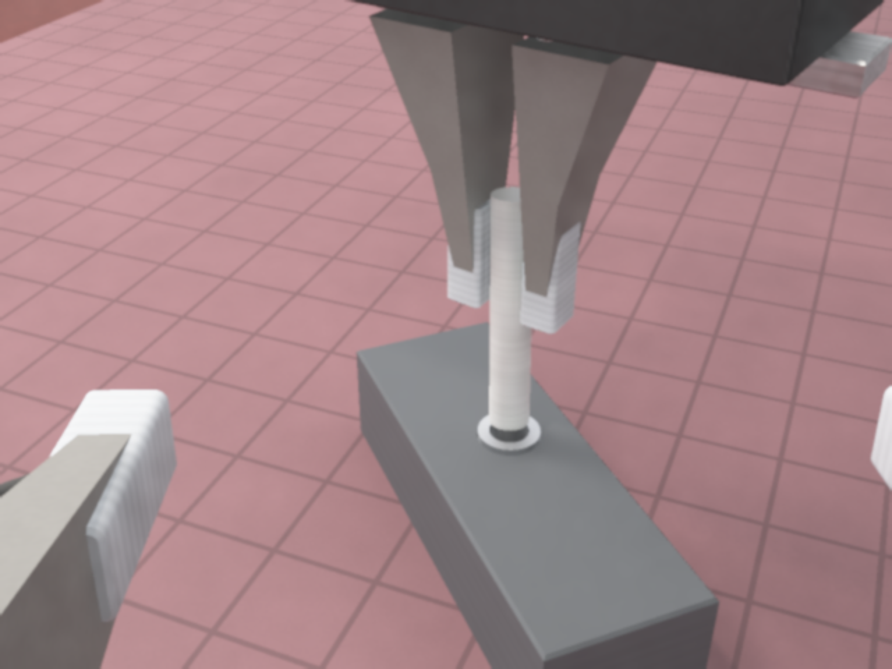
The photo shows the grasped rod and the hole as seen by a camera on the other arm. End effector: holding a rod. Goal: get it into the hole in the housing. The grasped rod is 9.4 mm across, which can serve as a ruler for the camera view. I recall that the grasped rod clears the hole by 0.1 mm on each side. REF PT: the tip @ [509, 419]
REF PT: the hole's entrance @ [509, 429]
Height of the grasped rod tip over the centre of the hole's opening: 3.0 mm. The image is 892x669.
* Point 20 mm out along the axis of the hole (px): [511, 360]
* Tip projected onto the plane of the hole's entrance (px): [508, 429]
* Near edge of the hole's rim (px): [508, 442]
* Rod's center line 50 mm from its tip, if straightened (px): [516, 230]
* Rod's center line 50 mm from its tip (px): [512, 220]
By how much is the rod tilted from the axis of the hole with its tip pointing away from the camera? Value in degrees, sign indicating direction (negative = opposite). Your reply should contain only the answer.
-6
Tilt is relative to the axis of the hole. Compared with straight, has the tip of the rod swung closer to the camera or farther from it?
closer
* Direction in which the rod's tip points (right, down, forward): [0.02, 0.89, 0.45]
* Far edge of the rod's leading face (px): [509, 409]
